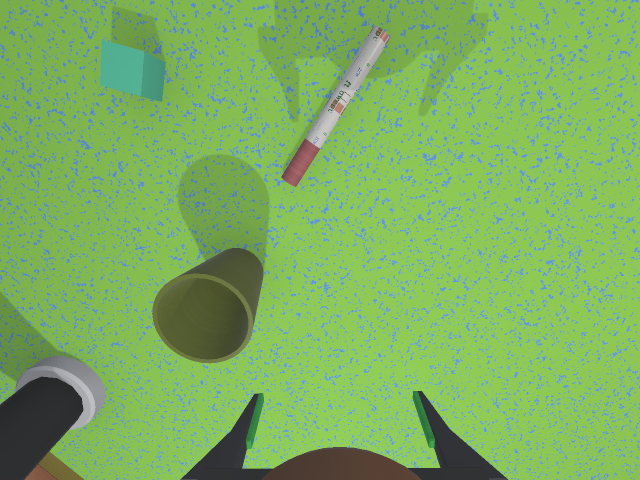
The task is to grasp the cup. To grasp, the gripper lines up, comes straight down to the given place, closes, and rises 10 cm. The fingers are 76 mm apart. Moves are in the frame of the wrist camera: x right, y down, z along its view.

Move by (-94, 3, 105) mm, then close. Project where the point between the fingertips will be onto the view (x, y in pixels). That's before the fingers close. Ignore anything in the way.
(220, 337)

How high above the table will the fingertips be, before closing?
65 mm

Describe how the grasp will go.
A finger catches its edge, and pushes it aside.
